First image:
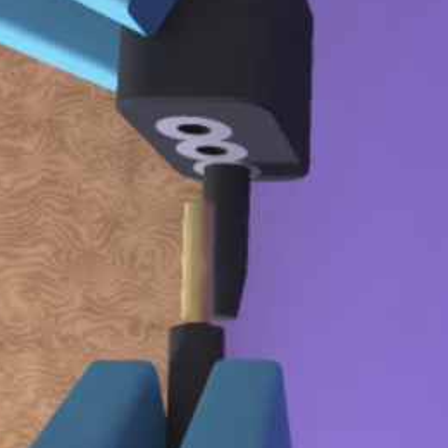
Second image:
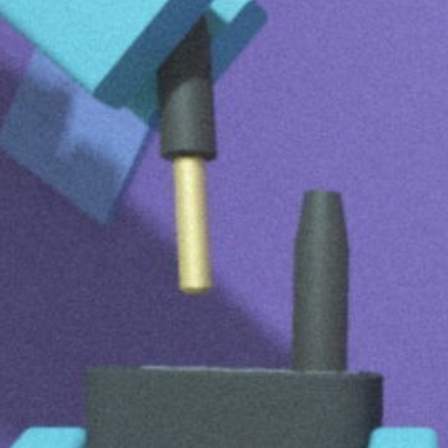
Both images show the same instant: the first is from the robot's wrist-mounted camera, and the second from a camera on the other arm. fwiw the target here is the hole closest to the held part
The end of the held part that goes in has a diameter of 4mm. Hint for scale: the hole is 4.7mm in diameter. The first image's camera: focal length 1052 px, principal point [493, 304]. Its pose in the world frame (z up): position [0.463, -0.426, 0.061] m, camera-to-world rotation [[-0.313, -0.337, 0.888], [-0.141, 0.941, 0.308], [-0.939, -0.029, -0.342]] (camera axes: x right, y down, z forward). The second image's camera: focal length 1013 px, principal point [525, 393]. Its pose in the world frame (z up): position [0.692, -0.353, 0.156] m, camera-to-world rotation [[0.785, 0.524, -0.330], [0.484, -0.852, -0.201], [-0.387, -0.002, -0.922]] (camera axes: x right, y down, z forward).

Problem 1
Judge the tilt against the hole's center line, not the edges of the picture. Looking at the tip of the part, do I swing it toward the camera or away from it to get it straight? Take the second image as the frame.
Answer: Away
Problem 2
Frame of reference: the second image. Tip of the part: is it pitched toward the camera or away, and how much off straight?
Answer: Toward, 5°
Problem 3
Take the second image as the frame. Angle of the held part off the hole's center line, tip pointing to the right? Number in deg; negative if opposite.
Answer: 4
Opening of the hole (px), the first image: [194, 129]
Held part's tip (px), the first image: [199, 202]
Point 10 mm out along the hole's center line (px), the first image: [191, 200]
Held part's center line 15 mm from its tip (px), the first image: [197, 308]
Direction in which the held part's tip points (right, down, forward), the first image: [-0.06, -0.96, 0.26]
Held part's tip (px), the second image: [196, 293]
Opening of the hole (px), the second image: [181, 368]
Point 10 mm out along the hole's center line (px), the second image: [182, 291]
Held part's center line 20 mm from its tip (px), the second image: [188, 141]
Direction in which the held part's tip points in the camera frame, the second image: [0.06, 1.00, -0.02]
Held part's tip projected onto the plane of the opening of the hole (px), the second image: [195, 368]
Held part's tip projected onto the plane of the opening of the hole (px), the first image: [202, 133]
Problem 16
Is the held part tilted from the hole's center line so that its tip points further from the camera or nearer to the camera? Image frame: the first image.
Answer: Further
